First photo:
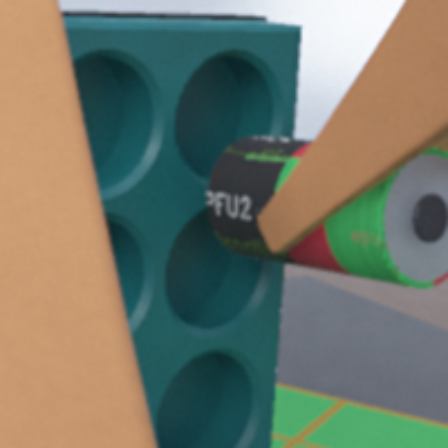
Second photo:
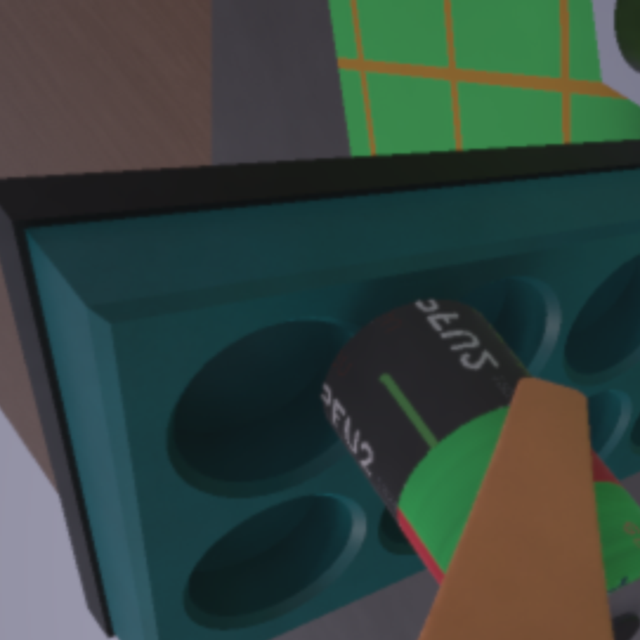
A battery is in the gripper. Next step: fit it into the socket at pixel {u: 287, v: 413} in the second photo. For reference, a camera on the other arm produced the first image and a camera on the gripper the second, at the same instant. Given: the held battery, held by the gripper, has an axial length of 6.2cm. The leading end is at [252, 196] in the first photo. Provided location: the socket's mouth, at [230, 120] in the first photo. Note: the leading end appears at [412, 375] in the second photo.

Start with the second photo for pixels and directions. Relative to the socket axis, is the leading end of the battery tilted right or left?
right
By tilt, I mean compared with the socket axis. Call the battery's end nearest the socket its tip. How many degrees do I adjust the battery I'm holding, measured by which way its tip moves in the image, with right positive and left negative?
-5°
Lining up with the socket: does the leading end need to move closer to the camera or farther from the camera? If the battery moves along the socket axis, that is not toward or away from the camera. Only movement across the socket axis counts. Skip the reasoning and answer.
closer
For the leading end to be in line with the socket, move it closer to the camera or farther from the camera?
closer
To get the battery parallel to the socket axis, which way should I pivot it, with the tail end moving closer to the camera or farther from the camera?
farther
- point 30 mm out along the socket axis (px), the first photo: [307, 136]
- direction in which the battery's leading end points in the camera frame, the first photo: [-0.56, -0.03, 0.83]
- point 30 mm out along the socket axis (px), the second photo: [390, 536]
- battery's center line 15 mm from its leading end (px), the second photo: [455, 433]
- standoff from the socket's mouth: 4.7 mm
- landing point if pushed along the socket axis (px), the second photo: [397, 359]
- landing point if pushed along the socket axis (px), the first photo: [241, 193]
